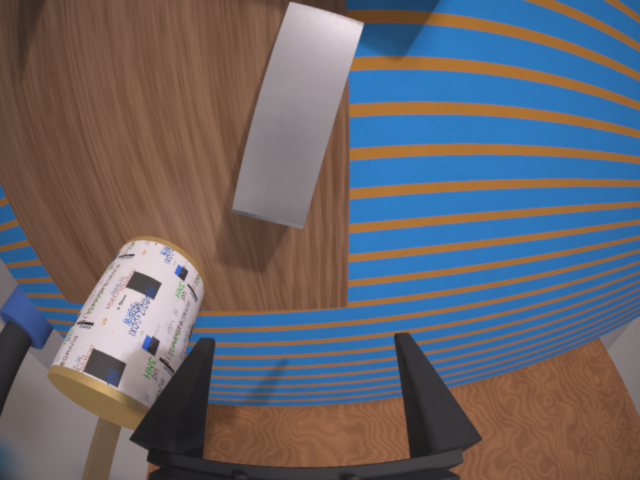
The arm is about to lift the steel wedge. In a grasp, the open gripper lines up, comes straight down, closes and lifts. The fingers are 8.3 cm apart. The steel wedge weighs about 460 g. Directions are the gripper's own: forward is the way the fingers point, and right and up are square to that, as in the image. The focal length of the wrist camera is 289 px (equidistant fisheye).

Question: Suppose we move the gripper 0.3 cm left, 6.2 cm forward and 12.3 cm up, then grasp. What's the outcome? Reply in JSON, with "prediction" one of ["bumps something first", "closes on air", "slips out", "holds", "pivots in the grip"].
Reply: {"prediction": "closes on air"}

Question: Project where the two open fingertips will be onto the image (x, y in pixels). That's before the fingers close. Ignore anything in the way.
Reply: [190, 43] and [376, 27]

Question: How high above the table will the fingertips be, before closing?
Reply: 0.9 cm

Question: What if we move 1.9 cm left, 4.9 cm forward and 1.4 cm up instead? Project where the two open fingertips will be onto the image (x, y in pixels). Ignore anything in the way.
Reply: [197, 252] and [345, 247]
